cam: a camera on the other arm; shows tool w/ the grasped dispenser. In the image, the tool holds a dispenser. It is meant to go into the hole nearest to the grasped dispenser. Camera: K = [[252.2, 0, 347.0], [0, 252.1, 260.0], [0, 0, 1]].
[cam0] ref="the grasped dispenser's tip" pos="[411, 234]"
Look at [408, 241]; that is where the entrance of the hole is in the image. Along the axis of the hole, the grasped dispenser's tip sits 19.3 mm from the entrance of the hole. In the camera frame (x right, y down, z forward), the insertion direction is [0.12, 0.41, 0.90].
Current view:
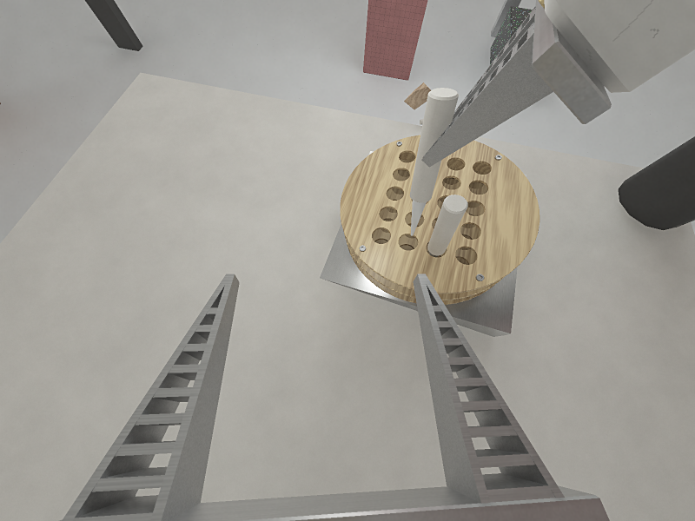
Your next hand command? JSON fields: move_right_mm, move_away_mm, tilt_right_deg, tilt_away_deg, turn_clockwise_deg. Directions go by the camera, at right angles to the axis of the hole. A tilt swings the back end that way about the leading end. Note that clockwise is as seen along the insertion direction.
{"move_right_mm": -2.0, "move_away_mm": 3.5, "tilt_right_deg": -1, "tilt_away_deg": -15, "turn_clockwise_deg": 0}

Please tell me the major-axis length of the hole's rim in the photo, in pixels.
20

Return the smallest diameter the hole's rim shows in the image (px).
17

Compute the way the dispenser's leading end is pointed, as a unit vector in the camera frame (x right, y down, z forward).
[0.04, 0.63, 0.78]

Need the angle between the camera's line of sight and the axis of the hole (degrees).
29

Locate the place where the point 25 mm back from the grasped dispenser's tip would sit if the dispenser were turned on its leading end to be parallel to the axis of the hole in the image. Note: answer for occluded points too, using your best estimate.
[415, 218]

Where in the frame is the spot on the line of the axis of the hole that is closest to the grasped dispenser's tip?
[410, 230]

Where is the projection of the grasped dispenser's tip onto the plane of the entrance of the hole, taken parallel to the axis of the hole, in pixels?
[409, 245]
